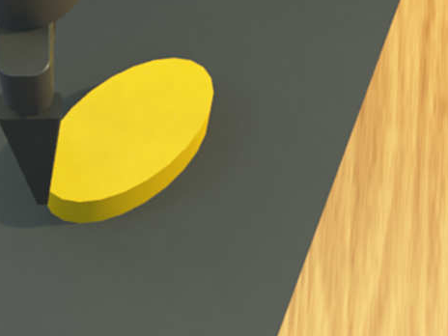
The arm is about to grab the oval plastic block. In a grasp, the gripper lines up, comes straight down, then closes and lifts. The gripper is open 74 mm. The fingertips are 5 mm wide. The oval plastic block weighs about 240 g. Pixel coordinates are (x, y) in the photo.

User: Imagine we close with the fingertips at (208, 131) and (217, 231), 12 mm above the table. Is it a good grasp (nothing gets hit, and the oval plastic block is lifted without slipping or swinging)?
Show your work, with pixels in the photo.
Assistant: Way in: a finger hits the oval plastic block at (208, 112).
Answer: No
